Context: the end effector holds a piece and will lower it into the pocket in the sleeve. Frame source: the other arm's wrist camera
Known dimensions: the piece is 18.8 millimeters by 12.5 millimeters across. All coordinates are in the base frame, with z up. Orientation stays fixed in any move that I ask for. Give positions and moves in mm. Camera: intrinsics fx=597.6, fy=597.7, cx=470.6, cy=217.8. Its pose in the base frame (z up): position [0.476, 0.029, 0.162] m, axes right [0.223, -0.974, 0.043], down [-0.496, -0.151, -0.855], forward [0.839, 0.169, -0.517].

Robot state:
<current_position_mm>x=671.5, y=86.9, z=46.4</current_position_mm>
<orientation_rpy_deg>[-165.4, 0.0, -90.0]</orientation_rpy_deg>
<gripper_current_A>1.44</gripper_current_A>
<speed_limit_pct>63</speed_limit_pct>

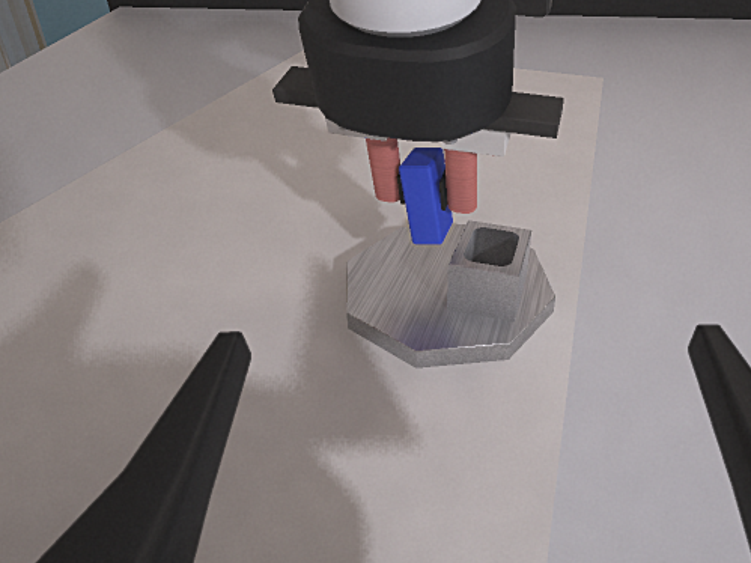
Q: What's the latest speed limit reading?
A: 63%

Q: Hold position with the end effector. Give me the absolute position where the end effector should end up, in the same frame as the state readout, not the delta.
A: x=671.5, y=86.9, z=46.4
